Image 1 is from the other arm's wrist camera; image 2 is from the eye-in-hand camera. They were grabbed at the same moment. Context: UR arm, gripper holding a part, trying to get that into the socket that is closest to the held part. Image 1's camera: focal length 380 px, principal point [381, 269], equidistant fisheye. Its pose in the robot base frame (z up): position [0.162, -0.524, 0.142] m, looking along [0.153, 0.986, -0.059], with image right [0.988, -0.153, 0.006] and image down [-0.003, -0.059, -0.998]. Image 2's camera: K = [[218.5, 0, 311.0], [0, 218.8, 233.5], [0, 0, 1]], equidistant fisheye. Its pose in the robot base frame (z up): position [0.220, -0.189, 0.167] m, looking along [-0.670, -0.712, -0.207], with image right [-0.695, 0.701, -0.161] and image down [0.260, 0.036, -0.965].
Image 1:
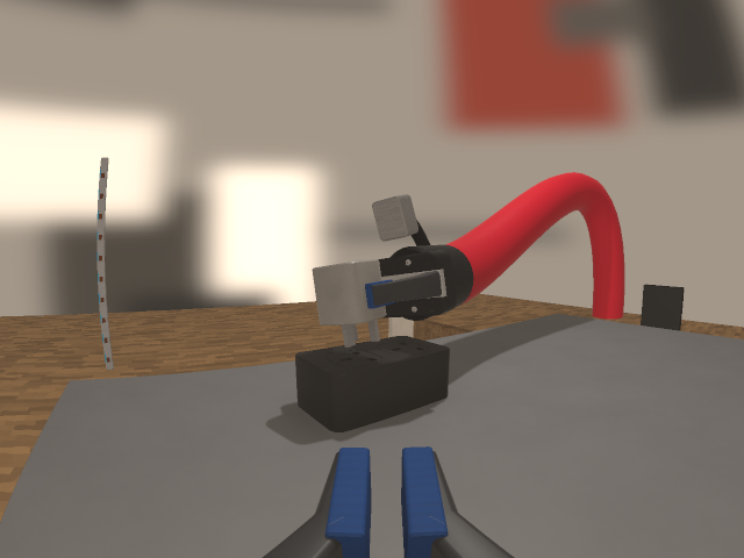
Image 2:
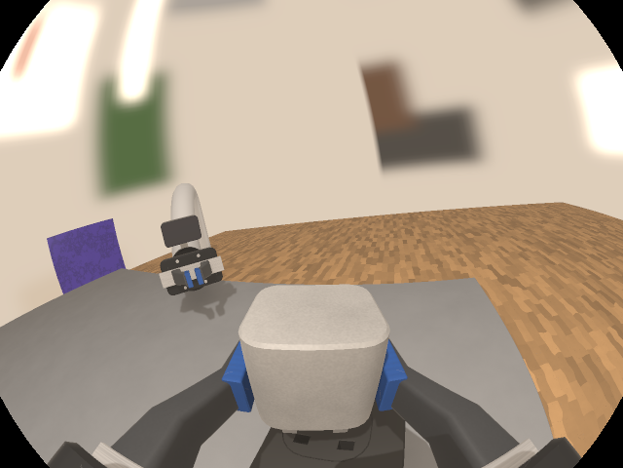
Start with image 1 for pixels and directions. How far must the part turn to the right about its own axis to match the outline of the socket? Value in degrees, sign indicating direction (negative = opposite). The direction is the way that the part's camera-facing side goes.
-16
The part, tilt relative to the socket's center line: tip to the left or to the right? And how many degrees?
right, 8°
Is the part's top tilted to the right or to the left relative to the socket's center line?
left
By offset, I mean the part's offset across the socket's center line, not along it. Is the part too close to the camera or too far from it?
Too close
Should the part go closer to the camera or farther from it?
Farther
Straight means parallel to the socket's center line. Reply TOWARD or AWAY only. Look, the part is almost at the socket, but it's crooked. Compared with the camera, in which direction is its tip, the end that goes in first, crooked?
TOWARD
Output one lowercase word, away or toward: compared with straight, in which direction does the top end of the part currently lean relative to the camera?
away
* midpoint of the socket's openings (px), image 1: [353, 357]
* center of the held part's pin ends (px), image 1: [356, 344]
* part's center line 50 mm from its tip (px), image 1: [347, 279]
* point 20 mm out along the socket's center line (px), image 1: [353, 333]
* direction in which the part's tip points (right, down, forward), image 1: [0.14, 0.99, 0.00]
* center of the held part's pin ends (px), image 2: [314, 414]
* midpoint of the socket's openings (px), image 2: [327, 427]
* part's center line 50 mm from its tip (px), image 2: [314, 337]
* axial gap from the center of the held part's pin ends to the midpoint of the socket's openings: 12 mm
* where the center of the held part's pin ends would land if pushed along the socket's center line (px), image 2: [318, 425]
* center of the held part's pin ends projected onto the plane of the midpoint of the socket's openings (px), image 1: [356, 359]
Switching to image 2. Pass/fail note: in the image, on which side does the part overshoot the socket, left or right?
Left
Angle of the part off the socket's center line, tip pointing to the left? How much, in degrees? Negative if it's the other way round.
9
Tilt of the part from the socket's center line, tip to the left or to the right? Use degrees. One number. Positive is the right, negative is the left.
-9
